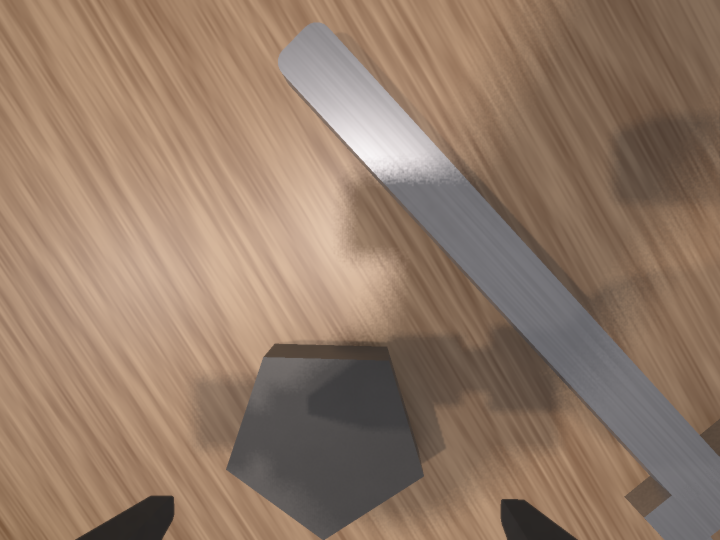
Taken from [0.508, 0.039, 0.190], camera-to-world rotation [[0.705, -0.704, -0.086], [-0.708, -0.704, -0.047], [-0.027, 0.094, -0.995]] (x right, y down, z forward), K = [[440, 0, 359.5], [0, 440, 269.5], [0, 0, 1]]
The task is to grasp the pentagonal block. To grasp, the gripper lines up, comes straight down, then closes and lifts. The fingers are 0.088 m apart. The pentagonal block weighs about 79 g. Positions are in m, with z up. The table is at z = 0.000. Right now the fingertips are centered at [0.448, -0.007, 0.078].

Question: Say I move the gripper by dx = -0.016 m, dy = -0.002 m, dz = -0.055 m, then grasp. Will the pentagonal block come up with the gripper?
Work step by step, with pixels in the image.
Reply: Open fingertips: [213, 448] and [434, 450]
Their height above the table: 0.023 m
Way in: clear.
Between the pads: nothing. They close 0.003 m short of it.
Answer: No.
